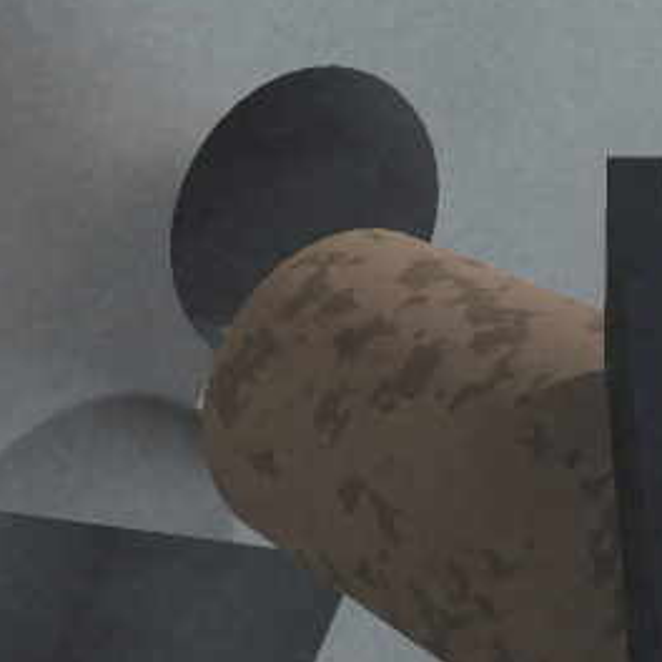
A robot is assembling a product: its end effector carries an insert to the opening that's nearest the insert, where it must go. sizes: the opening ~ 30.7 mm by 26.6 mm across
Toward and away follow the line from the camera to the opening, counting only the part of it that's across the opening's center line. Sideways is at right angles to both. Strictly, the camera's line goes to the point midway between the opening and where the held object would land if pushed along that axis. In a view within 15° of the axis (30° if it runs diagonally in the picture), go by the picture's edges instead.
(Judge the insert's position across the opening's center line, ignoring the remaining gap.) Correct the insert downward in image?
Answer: No
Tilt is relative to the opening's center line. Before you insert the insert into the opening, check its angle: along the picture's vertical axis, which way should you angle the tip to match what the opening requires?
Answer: Up
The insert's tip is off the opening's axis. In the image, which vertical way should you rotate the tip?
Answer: Up
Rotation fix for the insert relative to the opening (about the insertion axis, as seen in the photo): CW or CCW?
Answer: CW
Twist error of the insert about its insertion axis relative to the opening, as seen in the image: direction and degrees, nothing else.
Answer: counterclockwise 34°
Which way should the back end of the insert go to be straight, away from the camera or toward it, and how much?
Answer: Away from the camera, 2 degrees.
